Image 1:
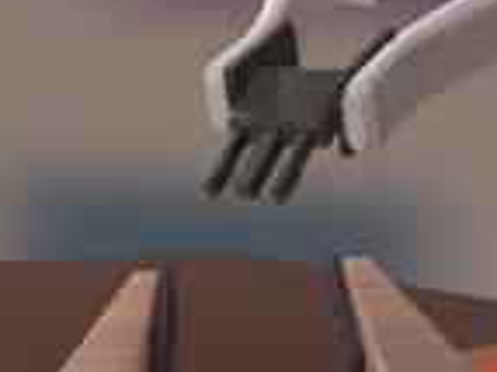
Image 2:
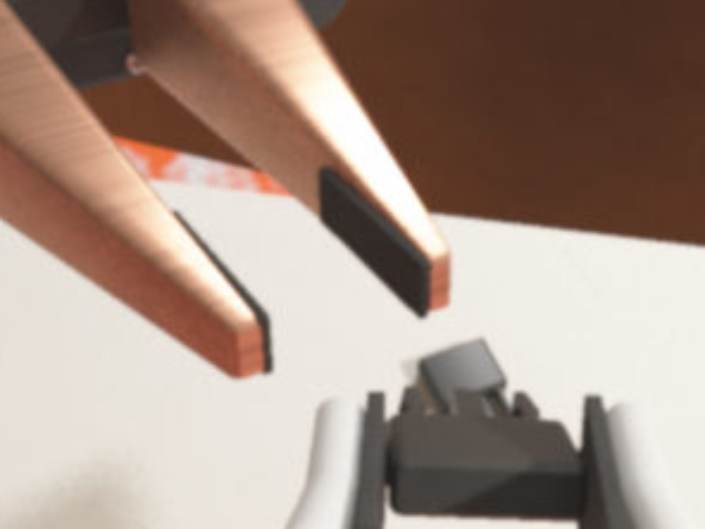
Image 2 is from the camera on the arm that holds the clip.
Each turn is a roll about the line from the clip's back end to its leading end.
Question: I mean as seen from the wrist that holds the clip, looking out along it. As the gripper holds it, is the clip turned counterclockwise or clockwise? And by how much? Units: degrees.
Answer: clockwise, 2.8°
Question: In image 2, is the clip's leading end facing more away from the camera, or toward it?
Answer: away
